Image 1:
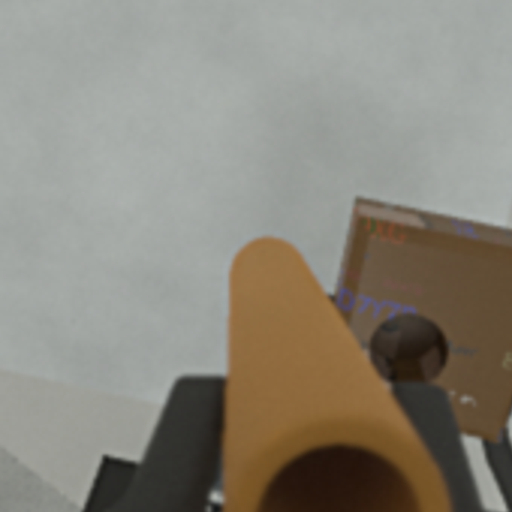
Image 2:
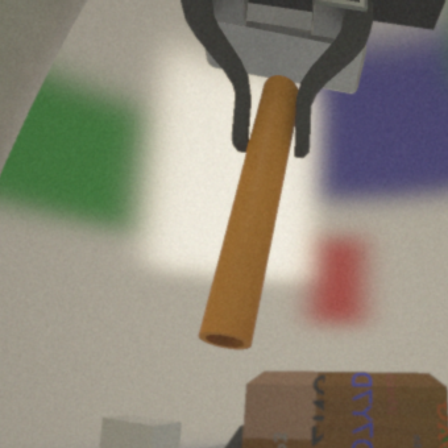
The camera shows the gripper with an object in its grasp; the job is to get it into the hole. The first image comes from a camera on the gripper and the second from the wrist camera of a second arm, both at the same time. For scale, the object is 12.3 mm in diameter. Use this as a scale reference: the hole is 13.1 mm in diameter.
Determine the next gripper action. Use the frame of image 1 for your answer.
Tilt the object's back end 7° left and 9° away from the camera, pivoting on its tip. Shift the object 22 mm right and 16 mm away from the camera. Then guide it straight in.
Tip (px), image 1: [268, 276]
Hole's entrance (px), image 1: [408, 351]
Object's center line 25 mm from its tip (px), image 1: [277, 307]
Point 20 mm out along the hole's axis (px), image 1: [422, 408]
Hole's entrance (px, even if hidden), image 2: [329, 375]
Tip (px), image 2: [225, 341]
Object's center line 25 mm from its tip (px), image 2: [245, 250]
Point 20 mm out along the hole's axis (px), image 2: [331, 278]
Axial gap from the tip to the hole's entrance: 8 mm
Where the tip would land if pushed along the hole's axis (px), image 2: [222, 376]
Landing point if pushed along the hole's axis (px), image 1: [272, 260]

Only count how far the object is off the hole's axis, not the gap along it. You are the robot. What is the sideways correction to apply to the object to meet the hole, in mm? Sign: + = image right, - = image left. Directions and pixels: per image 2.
+22 mm
